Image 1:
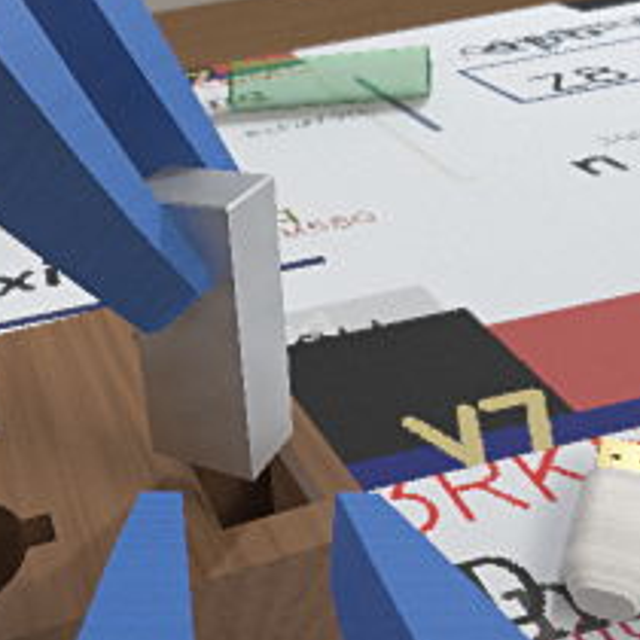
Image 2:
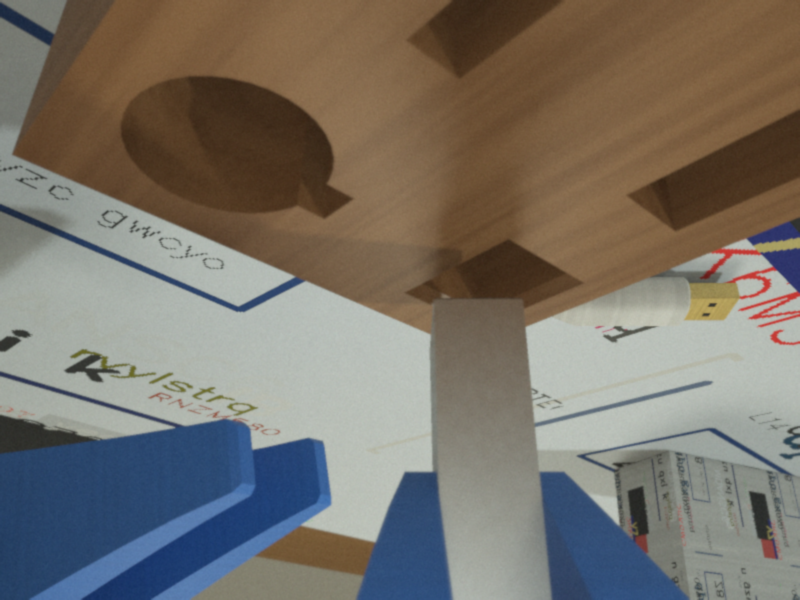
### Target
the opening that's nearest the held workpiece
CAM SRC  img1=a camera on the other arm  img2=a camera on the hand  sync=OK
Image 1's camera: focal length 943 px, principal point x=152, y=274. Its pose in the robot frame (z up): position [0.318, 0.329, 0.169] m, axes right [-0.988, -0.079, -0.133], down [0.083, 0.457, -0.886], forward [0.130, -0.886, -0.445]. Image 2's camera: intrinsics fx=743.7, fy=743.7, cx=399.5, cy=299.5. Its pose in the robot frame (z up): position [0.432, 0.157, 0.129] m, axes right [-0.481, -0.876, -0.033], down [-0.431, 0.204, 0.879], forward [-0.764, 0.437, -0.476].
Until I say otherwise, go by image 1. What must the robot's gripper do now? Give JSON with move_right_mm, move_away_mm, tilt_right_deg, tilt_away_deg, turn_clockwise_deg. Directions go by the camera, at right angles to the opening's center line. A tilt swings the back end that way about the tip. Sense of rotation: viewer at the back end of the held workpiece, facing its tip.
{"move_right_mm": 3.2, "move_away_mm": 2.3, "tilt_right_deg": -1, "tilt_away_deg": -2, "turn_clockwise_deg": 42}
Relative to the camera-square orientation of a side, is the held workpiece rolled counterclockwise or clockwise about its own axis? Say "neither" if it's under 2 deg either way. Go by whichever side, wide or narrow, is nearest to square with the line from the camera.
clockwise
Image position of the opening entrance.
x=245, y=471
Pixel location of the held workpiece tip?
x=223, y=444
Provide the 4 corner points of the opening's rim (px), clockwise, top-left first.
x=184, y=449, x=266, y=427, x=311, y=494, x=221, y=521
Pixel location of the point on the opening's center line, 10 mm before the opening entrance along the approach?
x=239, y=423
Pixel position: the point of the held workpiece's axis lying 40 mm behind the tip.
x=198, y=221
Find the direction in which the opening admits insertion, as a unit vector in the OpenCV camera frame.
[0.13, 0.89, 0.44]
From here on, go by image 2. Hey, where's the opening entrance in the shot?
x=492, y=288
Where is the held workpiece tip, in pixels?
x=473, y=323
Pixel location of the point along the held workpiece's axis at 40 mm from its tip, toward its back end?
x=487, y=575
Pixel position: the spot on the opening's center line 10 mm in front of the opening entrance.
x=494, y=339
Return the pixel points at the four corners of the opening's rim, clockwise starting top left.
x=420, y=292, x=507, y=248, x=568, y=283, x=480, y=321
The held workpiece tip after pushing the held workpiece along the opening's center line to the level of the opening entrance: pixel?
x=472, y=283
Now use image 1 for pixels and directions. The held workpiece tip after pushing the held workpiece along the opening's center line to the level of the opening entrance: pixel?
x=227, y=481
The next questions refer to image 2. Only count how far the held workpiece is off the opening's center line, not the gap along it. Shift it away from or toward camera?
Away
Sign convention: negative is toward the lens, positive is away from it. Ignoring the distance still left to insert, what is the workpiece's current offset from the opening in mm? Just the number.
-1.8
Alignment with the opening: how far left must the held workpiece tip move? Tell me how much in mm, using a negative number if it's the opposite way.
-3.5
